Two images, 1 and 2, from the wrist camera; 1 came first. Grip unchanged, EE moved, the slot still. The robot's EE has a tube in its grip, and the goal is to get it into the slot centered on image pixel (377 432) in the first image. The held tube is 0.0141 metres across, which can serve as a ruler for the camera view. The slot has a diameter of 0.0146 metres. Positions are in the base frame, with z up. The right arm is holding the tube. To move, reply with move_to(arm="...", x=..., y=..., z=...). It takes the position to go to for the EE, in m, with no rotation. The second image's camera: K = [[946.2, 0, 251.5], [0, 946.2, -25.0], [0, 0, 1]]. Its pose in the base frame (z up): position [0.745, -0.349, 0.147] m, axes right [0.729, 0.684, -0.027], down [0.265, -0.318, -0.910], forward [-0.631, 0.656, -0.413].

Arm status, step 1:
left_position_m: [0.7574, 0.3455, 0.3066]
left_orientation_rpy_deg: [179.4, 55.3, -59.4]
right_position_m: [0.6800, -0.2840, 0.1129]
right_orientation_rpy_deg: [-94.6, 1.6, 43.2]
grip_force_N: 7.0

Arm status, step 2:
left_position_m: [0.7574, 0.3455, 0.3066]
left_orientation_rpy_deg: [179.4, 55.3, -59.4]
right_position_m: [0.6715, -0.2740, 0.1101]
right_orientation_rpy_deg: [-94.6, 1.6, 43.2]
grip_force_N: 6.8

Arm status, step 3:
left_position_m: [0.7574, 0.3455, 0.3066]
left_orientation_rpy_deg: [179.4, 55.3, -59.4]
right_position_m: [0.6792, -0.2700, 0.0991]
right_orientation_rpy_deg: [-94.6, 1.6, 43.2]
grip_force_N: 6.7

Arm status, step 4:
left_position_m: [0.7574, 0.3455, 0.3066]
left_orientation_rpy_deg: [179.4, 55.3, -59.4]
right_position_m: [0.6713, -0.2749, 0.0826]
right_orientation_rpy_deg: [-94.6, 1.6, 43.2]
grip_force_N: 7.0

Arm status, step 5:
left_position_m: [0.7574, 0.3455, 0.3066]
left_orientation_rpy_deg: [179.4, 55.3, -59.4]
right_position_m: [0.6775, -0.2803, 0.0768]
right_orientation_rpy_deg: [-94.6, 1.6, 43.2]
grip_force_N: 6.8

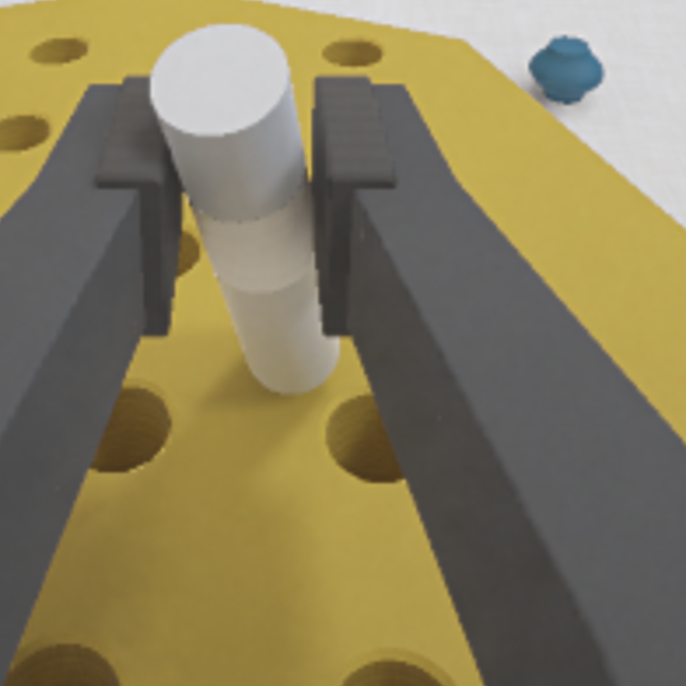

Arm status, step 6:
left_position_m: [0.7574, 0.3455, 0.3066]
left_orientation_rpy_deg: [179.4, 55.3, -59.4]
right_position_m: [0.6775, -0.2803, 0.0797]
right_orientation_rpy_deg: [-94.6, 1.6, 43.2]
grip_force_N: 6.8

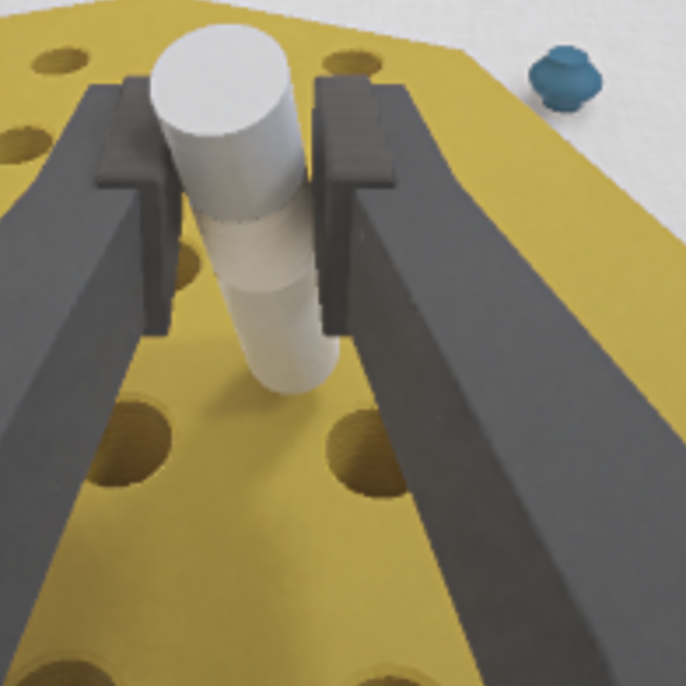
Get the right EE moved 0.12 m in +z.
move_to(arm="right", x=0.6775, y=-0.2803, z=0.1997)
